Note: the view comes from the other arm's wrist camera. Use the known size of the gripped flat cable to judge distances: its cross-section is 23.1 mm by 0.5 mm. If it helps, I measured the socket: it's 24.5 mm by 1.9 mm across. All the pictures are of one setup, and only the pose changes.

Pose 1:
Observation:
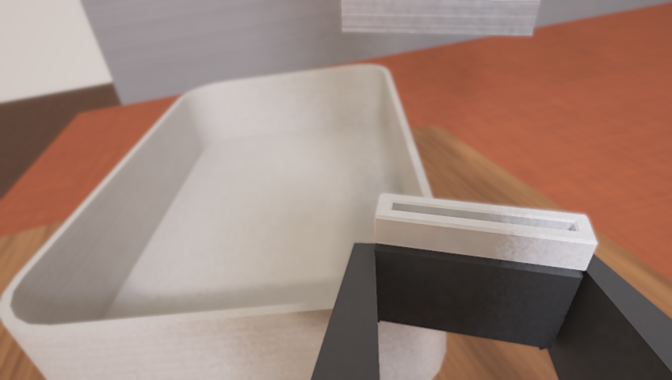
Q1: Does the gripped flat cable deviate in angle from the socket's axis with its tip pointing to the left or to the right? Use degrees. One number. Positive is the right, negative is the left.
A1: -0.2

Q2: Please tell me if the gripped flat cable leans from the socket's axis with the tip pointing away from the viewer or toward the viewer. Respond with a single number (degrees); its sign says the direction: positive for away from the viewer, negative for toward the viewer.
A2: +3.9

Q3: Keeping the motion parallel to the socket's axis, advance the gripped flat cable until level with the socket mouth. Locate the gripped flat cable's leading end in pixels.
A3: (418, 181)

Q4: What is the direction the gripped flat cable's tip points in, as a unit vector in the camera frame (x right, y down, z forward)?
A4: [0.04, 0.77, 0.64]

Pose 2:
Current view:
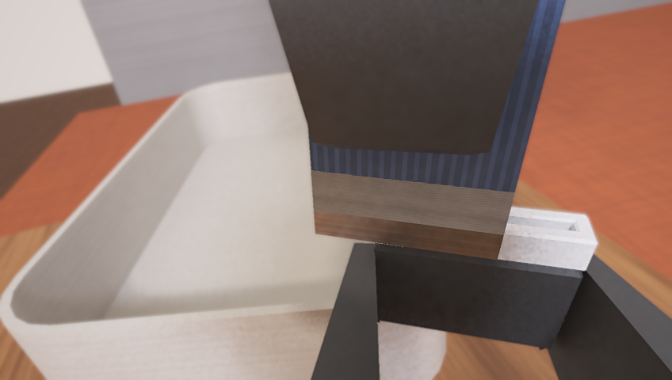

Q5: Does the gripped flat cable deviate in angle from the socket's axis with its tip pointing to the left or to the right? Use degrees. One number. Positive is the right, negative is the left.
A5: 0.0

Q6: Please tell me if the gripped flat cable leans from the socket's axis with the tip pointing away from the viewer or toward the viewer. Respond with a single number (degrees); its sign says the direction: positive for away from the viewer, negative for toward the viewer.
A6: 0.0

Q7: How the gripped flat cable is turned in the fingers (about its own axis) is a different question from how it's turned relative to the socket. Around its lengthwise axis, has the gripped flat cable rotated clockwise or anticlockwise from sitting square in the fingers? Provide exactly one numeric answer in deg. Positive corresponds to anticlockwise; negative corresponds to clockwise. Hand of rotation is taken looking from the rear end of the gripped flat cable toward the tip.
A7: 0.0

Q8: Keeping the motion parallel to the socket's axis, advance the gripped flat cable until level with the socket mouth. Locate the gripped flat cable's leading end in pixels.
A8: (402, 245)

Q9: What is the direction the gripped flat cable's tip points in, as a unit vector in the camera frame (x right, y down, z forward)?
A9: [0.03, 0.81, 0.59]
